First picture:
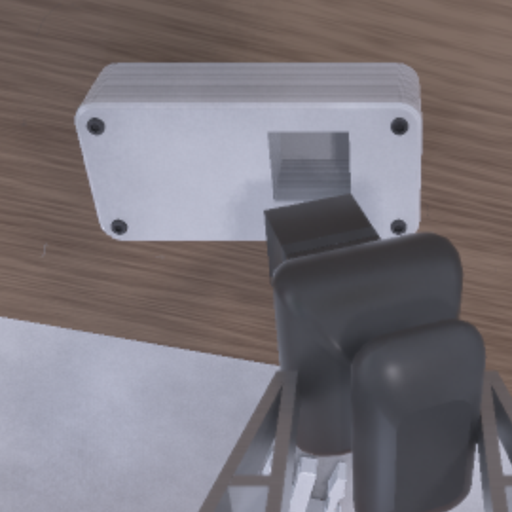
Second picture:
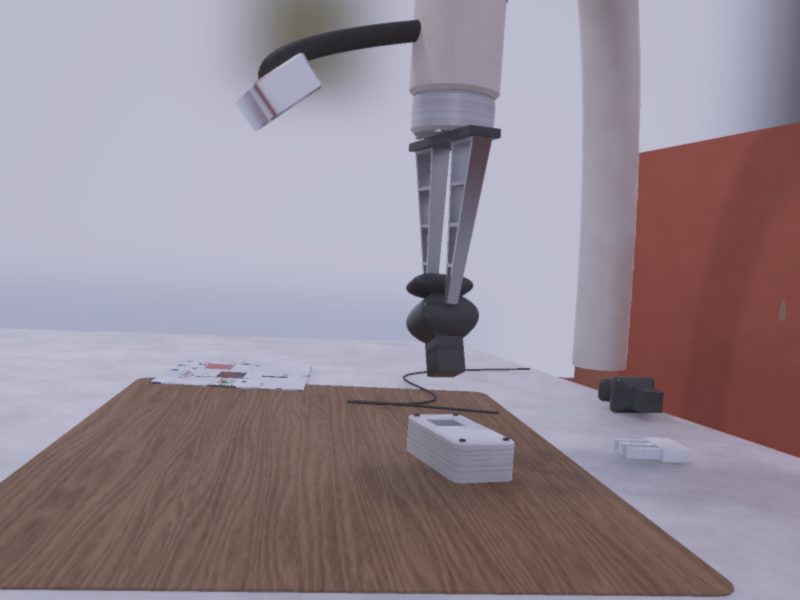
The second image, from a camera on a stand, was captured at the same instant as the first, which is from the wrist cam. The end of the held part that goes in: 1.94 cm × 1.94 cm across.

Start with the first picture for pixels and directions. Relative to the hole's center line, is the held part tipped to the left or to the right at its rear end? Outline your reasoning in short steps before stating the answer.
Tip at (308, 237)
50 mm back along its center line: (392, 388)
If it were straight, that would be at (288, 399)
The difference has a component of 101.6 px to the right
At about 5.66 px/mm, that's 101.6 / 5.66 = 18.0 mm
Its rear end leans asin(18.0 / 50) = 21° that way, so its tip points to the left
So: right
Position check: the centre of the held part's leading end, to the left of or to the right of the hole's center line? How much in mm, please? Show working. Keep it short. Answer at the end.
Tip at (308, 237), hole at (310, 168)
Gap along the axis ≈ 31.7 mm
Pushed straight in, it lands at (317, 164)
Its miss has a component of 6.9 px to the right
Scale that way ≈ 4.05 px/mm
Offset = 6.9 / 4.05 = 1.7 mm
So: 1.7 mm right
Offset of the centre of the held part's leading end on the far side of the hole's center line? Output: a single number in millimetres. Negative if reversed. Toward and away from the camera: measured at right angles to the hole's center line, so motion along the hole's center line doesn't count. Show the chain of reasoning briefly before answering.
The first picture: tip at (308, 237), hole at (310, 168)
The second picture: tip at (446, 374), hole at (445, 422)
Let g be the gap along the axis, d the offset away from the first picture's camera, and s the offset to the right in the first picture
s ≈ 1.7 mm
In the first picture it looks 14.9 mm out along the axis: 0.51 g + 0.86 d - 0.01 s = 14.9
In the second picture it looks 31.3 mm out along the axis: 0.98 g + 0.05 d + 0.19 s = 31.3
Solving: g = 31.7 mm, d = -1.4 mm
So: -1.4
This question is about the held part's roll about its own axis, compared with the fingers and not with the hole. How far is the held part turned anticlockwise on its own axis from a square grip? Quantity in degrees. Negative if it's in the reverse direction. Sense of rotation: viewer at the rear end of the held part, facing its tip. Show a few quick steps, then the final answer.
Across its tip, its midline runs from (268, 245) to (348, 229)
Square in the fingers, that would run from (268, 246) to (348, 228)
So it's rolled about 1° clockwise
So: -1
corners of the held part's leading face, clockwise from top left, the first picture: (264, 209), (347, 193), (349, 262), (271, 279)
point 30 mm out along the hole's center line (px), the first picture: (301, 236)
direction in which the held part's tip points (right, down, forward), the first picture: [-0.36, -0.59, 0.72]
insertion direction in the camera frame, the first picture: [0.00, -0.63, 0.78]
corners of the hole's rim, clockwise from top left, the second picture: (425, 419), (452, 419), (465, 425), (437, 426)
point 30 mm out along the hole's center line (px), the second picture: (448, 377)
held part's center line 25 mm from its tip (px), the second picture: (443, 337)
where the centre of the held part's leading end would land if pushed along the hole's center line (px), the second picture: (443, 422)
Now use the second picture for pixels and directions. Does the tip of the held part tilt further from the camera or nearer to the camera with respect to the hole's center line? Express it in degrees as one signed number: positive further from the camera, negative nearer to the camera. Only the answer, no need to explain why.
-20
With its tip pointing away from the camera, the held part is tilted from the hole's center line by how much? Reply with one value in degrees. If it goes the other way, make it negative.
-20
